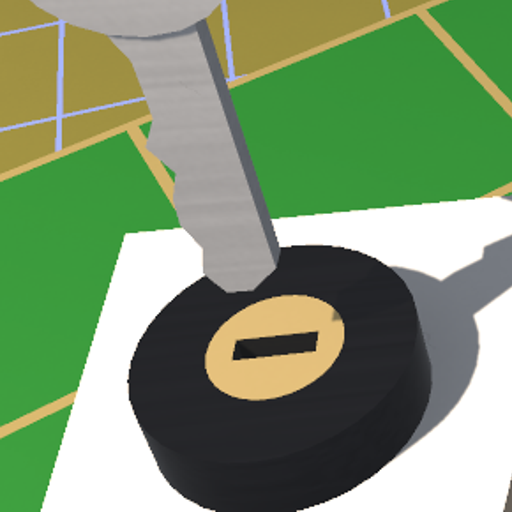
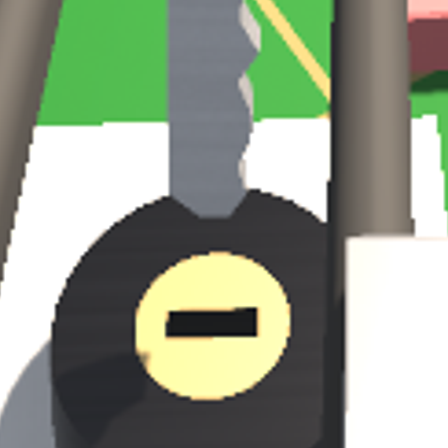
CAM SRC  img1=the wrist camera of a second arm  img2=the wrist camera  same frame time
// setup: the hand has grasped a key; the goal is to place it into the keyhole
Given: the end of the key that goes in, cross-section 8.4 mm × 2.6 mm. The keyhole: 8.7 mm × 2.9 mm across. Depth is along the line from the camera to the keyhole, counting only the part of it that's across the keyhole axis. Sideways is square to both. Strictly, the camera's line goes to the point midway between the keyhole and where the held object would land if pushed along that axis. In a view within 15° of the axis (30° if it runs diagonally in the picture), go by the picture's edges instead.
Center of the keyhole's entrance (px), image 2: (212, 323)
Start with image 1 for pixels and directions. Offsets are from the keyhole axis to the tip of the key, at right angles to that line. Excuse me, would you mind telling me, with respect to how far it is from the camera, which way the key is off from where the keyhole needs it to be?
Too near the camera
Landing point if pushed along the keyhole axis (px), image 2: (214, 300)
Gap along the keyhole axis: 13 mm
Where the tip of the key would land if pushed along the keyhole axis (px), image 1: (271, 363)
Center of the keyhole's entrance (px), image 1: (275, 345)
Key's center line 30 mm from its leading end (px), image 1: (161, 53)
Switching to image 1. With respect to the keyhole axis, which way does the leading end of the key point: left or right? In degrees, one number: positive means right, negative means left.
0
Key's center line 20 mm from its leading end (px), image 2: (216, 41)
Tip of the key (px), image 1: (242, 281)
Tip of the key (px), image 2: (215, 204)
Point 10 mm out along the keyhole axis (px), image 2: (213, 249)
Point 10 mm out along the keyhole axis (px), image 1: (253, 283)
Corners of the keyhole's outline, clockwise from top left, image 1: (236, 340), (318, 331), (315, 351), (231, 361)
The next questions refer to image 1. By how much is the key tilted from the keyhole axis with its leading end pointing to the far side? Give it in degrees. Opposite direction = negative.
0
